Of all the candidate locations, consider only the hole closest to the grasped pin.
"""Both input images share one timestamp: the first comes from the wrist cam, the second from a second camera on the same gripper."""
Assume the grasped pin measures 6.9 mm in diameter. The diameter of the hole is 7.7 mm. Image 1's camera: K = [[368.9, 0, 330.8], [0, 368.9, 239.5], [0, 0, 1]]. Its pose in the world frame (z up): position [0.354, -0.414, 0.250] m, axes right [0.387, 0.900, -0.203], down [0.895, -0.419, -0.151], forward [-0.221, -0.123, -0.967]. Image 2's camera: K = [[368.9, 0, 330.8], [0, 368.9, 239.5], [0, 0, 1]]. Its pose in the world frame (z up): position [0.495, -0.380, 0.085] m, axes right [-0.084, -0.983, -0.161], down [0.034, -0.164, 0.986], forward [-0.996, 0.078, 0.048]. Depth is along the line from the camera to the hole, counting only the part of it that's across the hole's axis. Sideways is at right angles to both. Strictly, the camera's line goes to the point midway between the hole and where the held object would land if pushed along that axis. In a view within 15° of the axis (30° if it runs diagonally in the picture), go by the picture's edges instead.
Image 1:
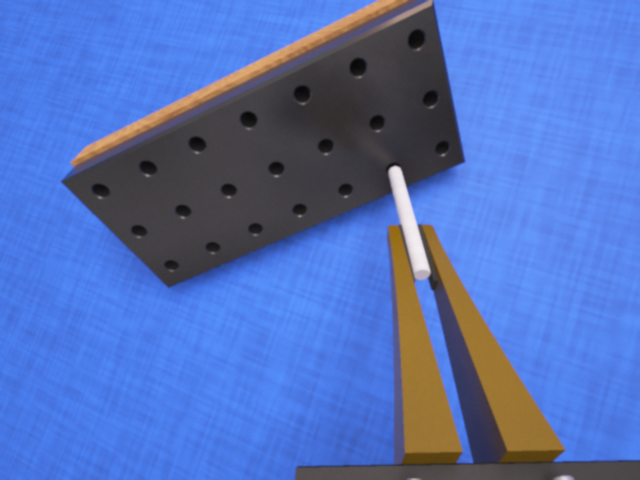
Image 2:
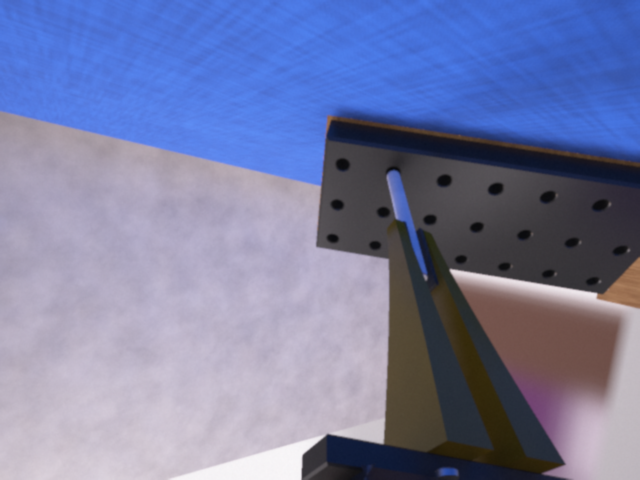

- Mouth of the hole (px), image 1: x=393, y=169
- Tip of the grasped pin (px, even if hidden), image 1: x=394, y=171
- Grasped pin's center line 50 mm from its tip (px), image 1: x=410, y=231
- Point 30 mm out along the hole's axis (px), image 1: x=409, y=197
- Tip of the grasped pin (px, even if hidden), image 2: x=393, y=175
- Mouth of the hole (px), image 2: x=393, y=172
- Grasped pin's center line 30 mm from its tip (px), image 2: x=401, y=208
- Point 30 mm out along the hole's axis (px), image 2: x=392, y=206
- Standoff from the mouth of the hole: 2.6 mm
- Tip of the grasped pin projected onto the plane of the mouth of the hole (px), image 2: x=393, y=173
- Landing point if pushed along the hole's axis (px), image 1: x=393, y=169
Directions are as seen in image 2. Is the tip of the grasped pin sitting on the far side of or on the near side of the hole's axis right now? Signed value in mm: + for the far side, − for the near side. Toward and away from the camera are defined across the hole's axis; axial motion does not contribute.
0.1
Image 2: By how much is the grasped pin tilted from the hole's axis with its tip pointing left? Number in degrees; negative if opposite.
8.6
